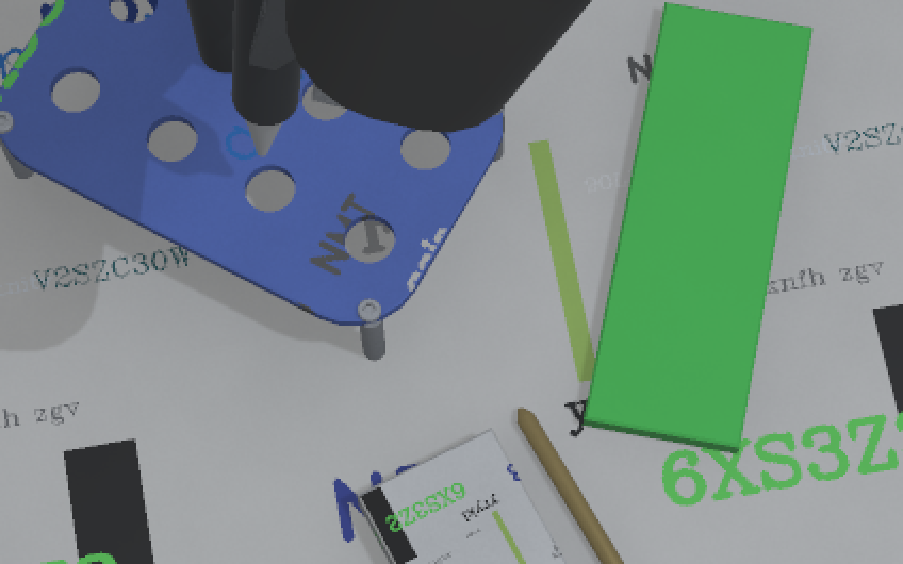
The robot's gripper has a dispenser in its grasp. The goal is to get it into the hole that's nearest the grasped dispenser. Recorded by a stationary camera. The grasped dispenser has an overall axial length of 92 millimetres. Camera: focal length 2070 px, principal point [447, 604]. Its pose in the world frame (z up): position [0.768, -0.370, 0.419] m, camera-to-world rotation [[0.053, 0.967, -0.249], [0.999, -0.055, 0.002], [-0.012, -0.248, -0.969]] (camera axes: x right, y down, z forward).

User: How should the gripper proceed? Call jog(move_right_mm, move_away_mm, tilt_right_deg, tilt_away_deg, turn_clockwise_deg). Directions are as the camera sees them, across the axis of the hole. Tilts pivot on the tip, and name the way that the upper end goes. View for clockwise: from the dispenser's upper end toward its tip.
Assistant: jog(0.0, 0.3, -7, 0, 0)

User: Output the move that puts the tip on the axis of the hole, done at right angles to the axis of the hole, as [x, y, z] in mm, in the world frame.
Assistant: [-0.3, 0.0, 0.0]

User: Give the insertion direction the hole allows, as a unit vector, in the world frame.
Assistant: [0.00, 0.00, -1.00]
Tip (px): [262, 152]
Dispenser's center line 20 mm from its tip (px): [265, 101]
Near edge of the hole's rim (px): [274, 211]
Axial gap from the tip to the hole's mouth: 17.0 mm
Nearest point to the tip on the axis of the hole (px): [261, 150]
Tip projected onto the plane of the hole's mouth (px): [270, 189]
